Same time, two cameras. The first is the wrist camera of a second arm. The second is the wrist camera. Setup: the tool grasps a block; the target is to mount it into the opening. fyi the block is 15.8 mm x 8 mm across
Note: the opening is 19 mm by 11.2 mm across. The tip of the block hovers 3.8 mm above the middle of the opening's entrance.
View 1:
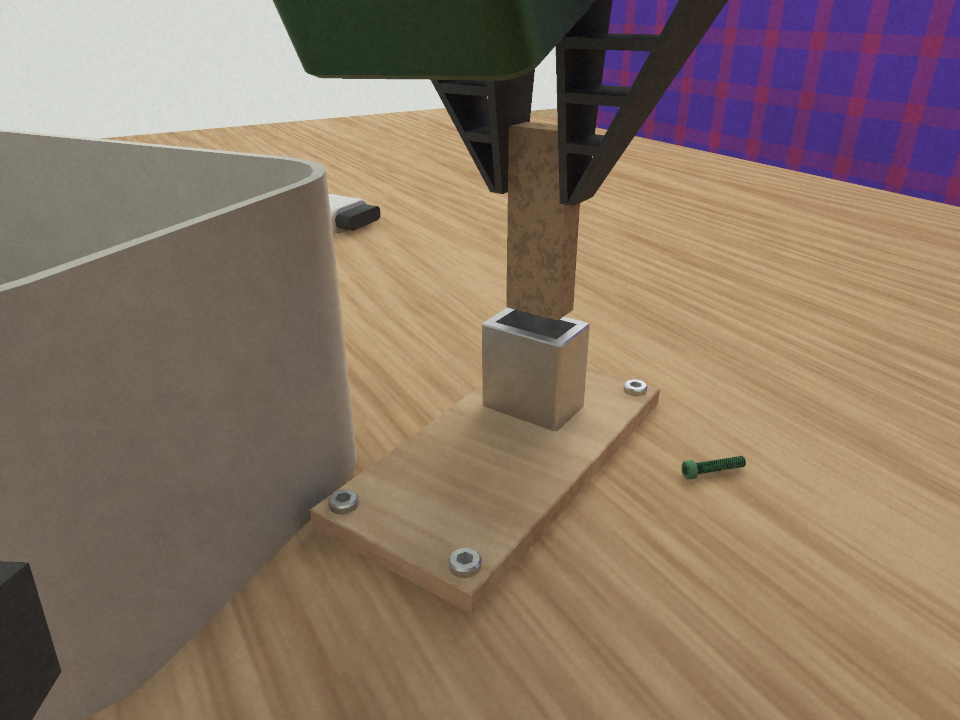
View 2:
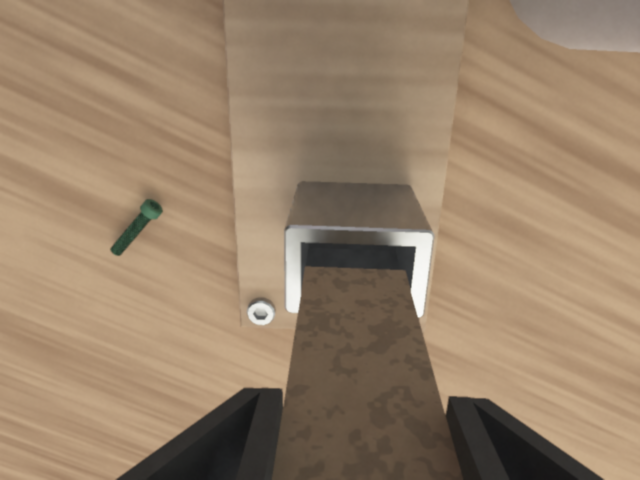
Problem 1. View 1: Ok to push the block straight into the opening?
Yes. It's lined up and straight, so slide it straight in.

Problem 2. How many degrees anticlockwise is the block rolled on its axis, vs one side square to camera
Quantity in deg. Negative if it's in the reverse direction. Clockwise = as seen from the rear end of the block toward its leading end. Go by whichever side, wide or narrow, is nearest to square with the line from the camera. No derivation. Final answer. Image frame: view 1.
-29
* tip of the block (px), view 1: (539,309)
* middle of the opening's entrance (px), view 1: (535,323)
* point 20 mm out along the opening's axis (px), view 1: (538,251)
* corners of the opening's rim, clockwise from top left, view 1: (494,322), (516,308), (577,324), (556,339)
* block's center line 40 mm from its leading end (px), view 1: (545,155)
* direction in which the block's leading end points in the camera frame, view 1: [0.00, 0.89, 0.46]
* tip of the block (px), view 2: (353,289)
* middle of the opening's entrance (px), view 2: (356,274)
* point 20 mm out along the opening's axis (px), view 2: (361,346)
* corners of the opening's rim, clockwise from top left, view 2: (300,242), (416,246), (409,305), (300,300)
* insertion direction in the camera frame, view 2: [0.04, -0.40, 0.92]
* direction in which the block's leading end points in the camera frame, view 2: [0.04, -0.40, 0.92]
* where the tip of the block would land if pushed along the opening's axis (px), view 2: (353,278)
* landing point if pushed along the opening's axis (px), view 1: (539,322)
